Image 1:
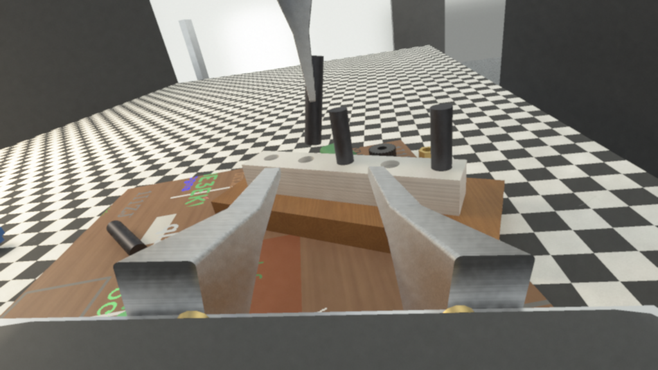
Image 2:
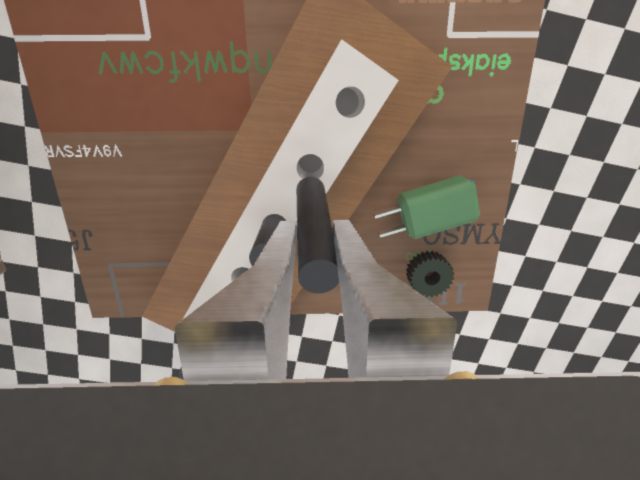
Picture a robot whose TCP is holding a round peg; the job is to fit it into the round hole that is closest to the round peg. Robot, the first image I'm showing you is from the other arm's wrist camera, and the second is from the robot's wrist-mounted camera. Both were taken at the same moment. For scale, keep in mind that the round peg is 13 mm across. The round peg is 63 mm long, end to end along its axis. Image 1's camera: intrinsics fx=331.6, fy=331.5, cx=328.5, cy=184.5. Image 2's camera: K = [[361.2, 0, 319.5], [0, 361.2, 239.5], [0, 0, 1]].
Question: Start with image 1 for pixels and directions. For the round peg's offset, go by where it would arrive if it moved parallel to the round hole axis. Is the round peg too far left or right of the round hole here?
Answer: right

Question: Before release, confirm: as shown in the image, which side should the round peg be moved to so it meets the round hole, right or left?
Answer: Left

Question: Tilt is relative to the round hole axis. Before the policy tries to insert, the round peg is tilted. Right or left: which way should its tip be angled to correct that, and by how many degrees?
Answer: Right, 11 degrees

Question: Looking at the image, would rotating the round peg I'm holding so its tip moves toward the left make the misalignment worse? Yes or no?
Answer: Yes

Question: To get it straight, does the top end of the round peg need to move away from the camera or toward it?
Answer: Toward
